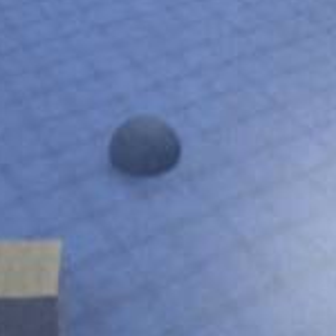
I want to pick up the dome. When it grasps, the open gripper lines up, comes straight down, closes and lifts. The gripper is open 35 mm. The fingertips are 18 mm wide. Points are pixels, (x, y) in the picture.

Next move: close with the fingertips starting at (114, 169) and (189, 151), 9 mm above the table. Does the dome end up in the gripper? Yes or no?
No
